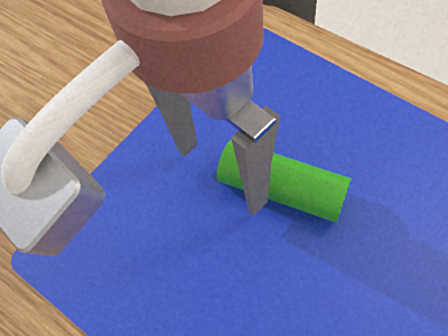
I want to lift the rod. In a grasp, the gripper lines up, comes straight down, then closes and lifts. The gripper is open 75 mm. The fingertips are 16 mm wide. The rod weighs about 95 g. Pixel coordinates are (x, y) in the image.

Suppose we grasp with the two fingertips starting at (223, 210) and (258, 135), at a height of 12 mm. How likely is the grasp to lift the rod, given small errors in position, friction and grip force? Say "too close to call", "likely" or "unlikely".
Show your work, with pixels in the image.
Way in: clear.
The fingers overlap it by 25 mm from their tips.
Width at the pads: 36 mm
Once gripped, the pads press on it head-on.
Weight: about 95 g
Center of mass: (283, 179), 36 mm horizontally from the middle of where it's gripped
The pads can hold that.
Answer: likely
